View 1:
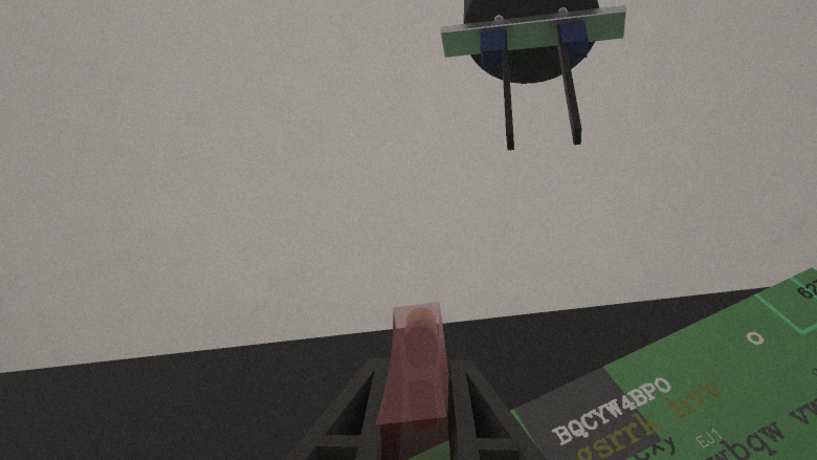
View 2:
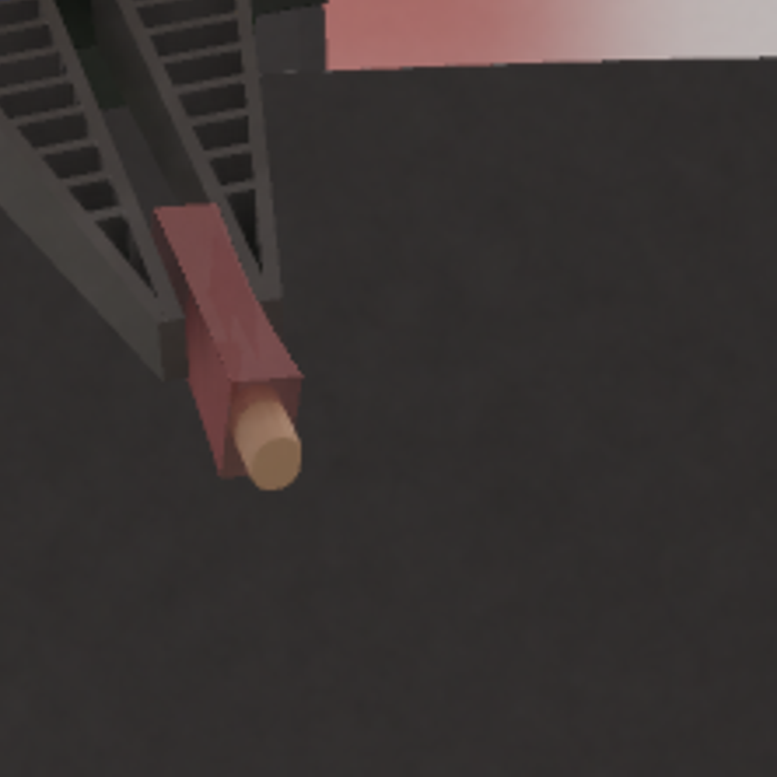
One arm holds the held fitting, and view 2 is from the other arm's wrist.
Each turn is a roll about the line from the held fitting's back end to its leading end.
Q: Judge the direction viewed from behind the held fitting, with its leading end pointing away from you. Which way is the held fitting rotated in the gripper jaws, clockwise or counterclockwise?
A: Counterclockwise
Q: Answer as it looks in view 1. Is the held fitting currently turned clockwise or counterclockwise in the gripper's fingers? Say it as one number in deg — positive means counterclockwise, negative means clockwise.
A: 8
